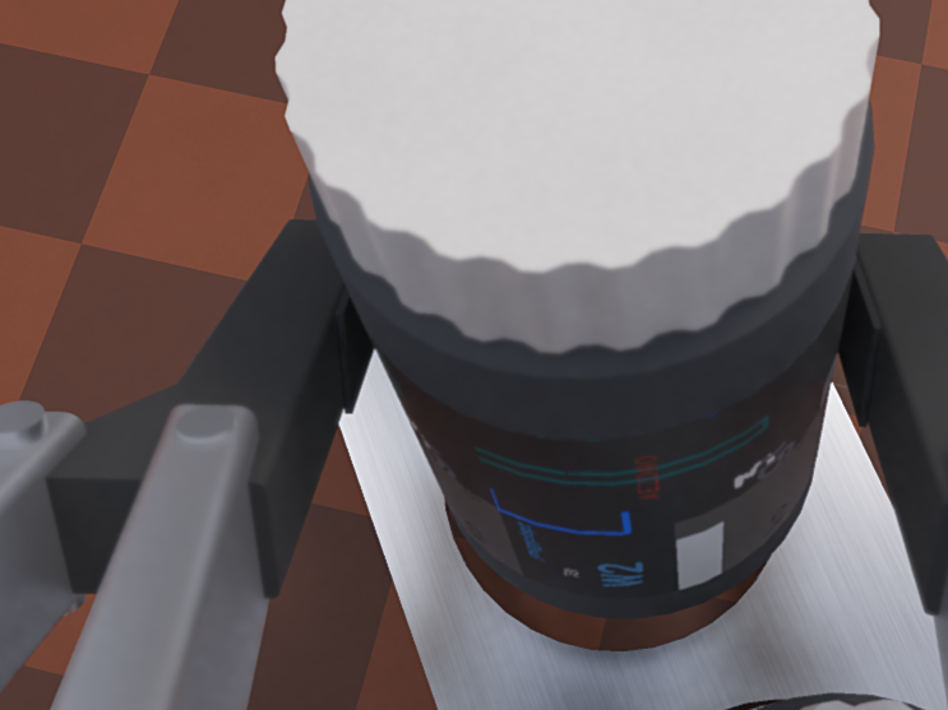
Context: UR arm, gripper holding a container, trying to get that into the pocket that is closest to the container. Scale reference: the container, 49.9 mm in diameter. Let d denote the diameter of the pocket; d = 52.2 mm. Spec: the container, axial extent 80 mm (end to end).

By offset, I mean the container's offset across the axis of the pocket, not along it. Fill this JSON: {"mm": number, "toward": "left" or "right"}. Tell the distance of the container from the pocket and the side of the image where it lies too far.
{"mm": 1, "toward": "right"}

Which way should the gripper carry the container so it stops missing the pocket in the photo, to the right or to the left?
It should carry it to the left.

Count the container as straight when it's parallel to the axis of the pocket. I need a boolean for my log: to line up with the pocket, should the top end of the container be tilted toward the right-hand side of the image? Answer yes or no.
yes

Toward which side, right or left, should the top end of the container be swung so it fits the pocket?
right

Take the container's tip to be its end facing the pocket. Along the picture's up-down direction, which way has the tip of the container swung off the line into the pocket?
Downward

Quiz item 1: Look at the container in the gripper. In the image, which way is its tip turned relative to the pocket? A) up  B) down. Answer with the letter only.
B

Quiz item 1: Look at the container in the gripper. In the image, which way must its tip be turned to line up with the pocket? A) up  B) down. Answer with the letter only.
A
